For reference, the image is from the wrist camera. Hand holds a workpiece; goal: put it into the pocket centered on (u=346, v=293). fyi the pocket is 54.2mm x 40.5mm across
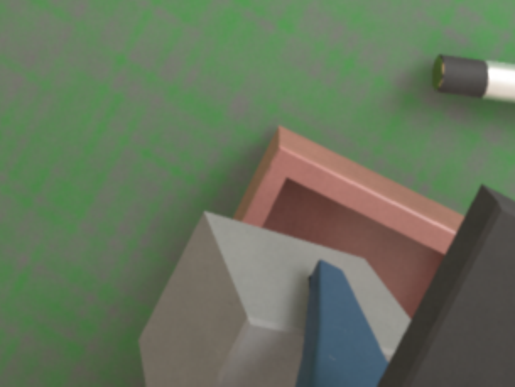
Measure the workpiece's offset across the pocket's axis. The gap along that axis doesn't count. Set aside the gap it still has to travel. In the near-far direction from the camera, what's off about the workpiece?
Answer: It's too near the camera.

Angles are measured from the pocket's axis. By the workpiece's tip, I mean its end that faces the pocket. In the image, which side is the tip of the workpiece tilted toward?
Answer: Left

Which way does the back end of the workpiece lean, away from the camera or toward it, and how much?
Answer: Away from the camera, 12 degrees.

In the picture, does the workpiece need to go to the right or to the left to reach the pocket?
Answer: It needs to go to the right.
